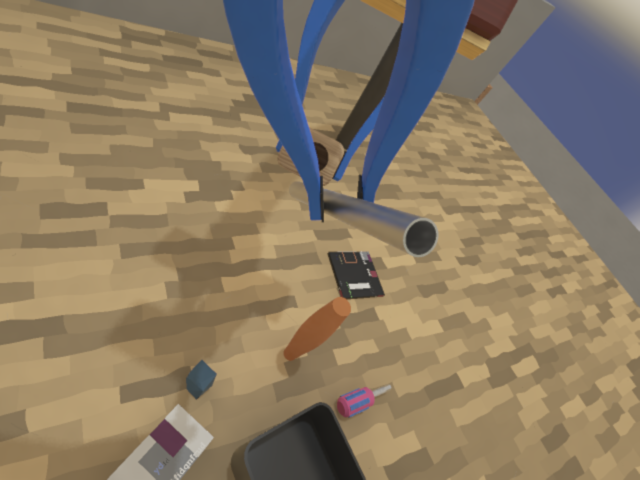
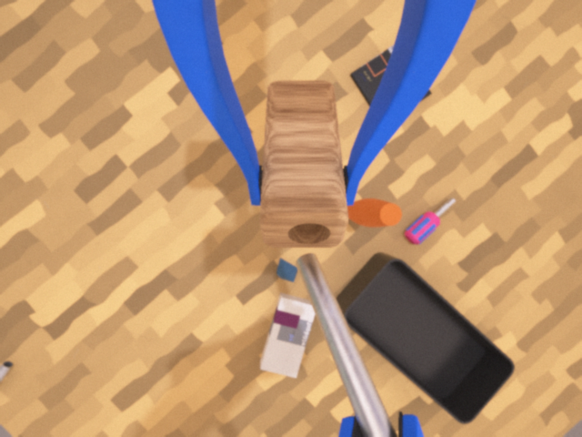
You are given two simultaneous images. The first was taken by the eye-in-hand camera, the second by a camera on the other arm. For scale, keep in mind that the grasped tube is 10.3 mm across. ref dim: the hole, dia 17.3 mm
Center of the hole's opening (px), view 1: (313, 157)
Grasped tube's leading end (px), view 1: (297, 190)
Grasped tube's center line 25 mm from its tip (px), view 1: (309, 194)
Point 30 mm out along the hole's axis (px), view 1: (310, 157)
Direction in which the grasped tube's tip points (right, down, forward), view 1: [-0.30, -0.22, 0.93]
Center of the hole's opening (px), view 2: (309, 234)
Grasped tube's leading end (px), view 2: (306, 260)
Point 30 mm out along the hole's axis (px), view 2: (311, 308)
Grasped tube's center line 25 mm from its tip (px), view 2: (326, 309)
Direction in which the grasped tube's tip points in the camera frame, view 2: [-0.31, -0.72, 0.62]
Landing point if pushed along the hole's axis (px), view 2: (306, 256)
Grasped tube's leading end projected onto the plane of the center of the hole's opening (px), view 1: (297, 189)
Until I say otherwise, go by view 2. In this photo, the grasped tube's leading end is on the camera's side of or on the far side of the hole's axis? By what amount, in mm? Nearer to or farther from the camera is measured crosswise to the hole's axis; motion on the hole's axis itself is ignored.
21.0 mm to the far side
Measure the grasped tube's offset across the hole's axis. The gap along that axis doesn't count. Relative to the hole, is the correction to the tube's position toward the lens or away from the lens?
Toward the lens
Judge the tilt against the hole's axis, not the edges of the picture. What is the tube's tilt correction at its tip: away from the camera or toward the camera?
The tip needs 8° toward the camera.
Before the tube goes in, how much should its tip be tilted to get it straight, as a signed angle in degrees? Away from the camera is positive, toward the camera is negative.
-8°
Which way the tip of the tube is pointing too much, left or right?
It points too much to the left.
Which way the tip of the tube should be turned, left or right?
It should be turned to the right.
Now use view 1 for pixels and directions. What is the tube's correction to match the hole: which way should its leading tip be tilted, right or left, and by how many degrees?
Right, 20 degrees
